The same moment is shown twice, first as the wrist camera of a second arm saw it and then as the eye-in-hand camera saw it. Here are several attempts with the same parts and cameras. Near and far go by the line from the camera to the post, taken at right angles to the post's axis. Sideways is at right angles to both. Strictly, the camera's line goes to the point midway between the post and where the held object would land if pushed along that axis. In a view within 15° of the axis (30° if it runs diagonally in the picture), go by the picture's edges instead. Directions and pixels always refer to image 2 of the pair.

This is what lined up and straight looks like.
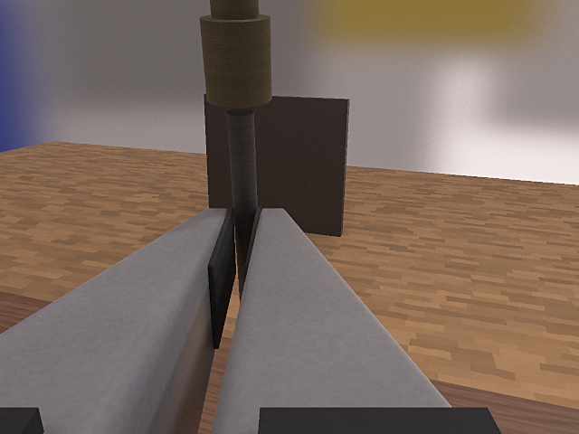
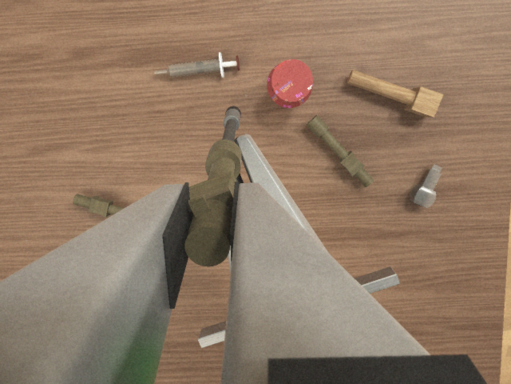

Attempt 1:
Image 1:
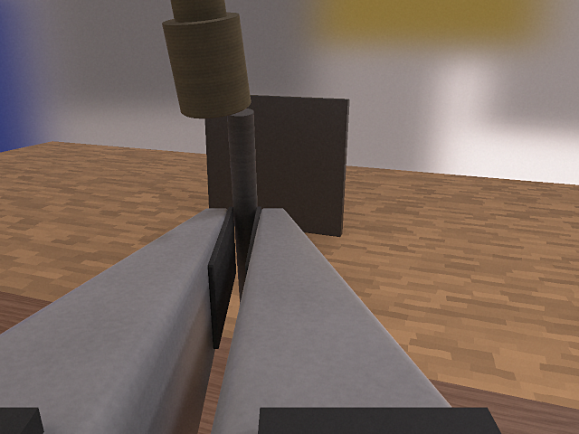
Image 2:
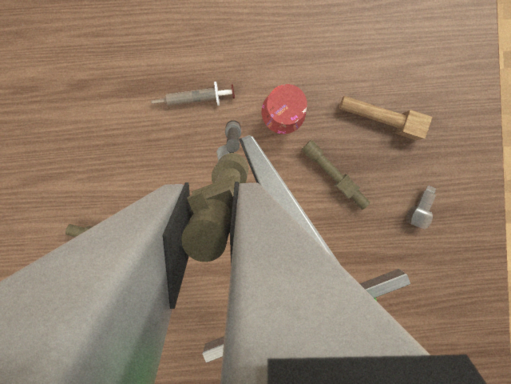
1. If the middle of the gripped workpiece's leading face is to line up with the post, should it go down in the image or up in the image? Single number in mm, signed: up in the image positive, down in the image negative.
+9.3
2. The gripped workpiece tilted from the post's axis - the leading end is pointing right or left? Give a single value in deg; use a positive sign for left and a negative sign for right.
-5
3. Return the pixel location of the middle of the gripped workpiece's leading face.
(232, 168)
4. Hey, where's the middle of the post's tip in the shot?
(232, 145)

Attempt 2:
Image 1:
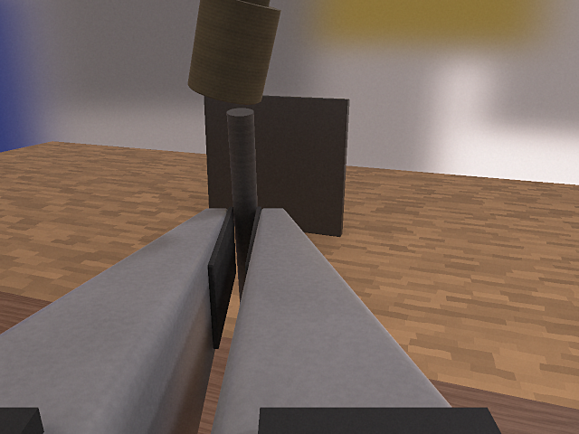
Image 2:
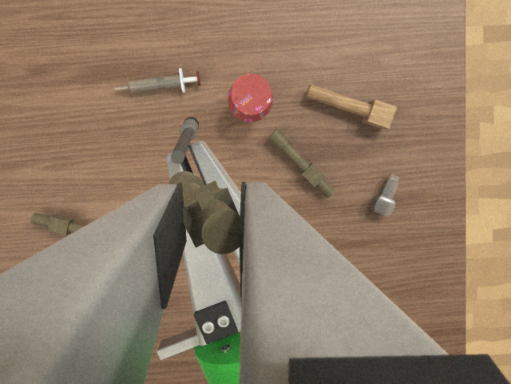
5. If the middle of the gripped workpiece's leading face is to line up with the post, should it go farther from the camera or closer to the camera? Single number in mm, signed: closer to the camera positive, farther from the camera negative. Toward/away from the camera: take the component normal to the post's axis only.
+9.6
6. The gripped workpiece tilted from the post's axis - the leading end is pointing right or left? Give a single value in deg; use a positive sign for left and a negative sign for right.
+8
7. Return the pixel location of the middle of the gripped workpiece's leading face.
(184, 187)
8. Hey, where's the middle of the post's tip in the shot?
(177, 157)

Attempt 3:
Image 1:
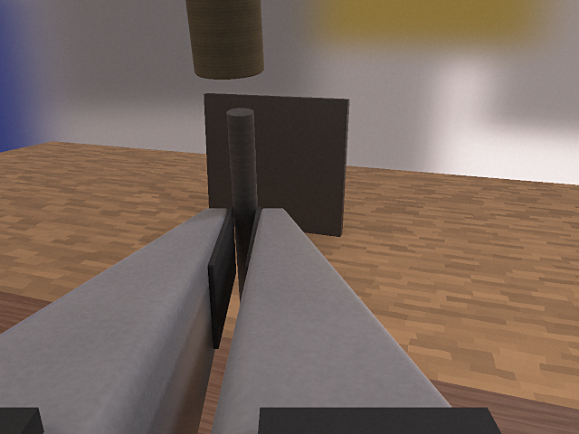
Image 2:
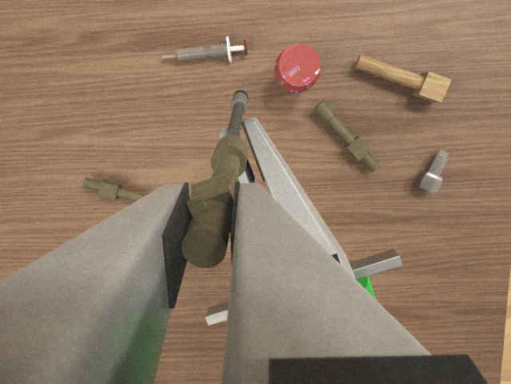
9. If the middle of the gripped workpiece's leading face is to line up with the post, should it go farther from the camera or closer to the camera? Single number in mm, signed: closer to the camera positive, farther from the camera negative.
+3.8
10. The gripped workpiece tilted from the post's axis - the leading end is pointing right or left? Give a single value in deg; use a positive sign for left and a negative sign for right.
-2
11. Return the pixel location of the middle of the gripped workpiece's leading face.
(232, 150)
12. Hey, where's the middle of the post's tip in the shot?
(232, 135)
